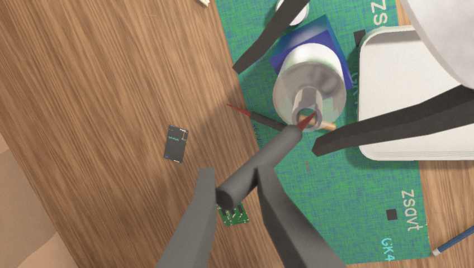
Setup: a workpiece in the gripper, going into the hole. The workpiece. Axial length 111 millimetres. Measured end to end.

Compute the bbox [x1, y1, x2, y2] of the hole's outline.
[295, 108, 318, 128]

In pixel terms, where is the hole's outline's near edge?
(307, 108)

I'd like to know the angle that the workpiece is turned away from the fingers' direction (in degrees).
34 degrees

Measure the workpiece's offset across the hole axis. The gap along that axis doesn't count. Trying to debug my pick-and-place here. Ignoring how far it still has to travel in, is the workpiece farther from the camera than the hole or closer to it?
Closer

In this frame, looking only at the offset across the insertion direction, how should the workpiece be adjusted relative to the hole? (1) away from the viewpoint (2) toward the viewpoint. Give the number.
1

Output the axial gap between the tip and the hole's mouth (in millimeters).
1.7 mm

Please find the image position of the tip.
(315, 112)

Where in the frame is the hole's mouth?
(306, 118)

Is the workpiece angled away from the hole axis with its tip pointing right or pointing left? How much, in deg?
Right, 19 degrees

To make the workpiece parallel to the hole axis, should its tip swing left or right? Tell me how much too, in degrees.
Left, 19 degrees

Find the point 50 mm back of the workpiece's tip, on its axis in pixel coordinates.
(284, 142)

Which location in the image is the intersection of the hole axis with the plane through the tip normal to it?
(306, 119)

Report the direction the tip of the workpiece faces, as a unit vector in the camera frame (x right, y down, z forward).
[0.50, -0.37, 0.78]

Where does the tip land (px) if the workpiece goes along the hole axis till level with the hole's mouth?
(315, 111)

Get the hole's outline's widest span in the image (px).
22 px

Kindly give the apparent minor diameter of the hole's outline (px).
20 px
